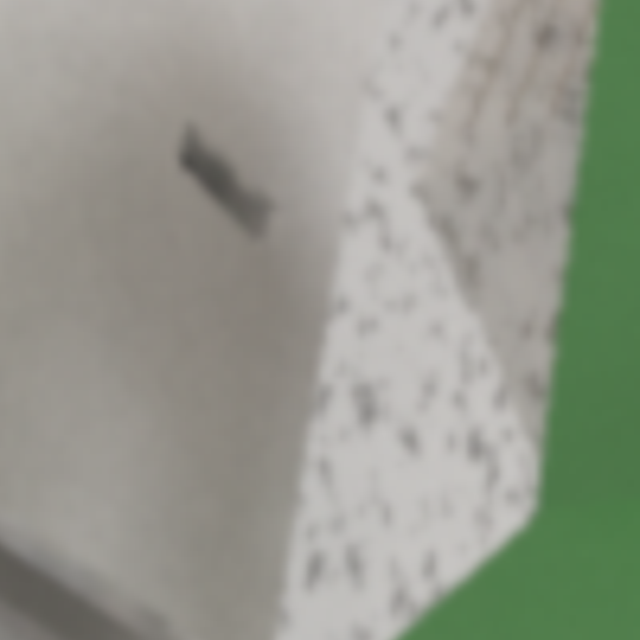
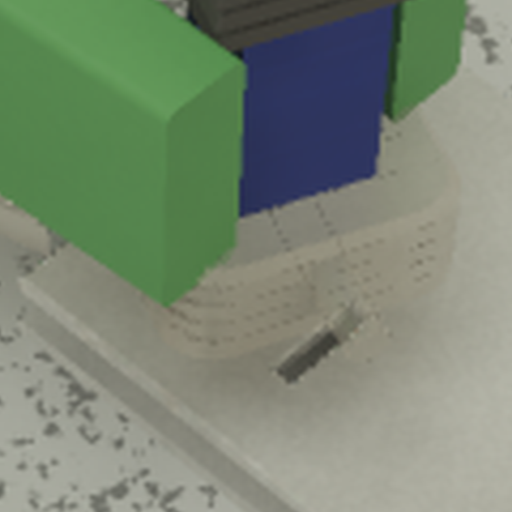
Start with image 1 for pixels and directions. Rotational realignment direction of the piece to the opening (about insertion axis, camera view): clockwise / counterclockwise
counterclockwise

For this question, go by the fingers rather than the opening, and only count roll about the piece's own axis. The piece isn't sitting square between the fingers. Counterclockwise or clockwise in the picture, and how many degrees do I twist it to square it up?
Counterclockwise, 24°

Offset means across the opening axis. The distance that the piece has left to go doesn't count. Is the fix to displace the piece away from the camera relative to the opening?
No

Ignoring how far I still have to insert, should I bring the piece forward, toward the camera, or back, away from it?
I should bring it forward.

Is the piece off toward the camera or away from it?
away

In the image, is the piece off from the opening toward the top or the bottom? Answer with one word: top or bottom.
bottom
